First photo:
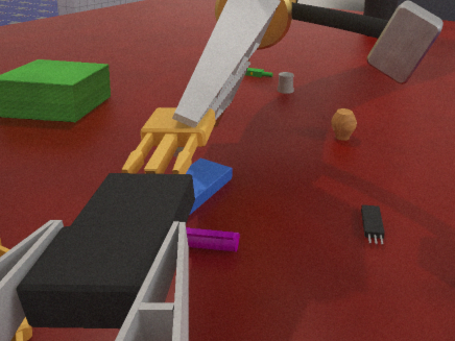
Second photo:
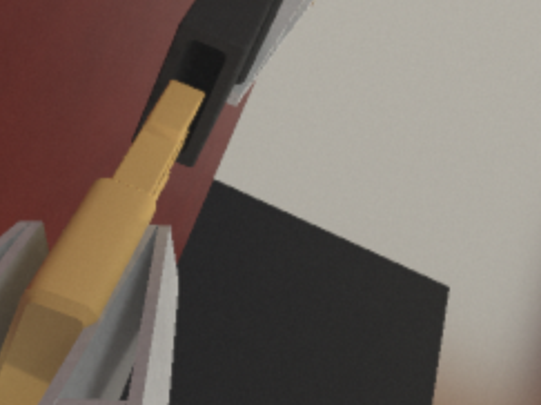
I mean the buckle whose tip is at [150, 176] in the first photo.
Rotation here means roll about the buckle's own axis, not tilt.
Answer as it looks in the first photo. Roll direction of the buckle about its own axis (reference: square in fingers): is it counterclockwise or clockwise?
counterclockwise
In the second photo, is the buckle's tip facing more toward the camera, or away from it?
away
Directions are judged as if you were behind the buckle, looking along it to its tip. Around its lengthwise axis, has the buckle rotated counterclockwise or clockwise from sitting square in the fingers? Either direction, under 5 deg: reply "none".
clockwise
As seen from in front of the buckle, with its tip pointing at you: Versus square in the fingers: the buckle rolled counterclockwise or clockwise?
counterclockwise
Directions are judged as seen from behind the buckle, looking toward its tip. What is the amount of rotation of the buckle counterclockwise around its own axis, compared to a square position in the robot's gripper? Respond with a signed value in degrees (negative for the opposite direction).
-26
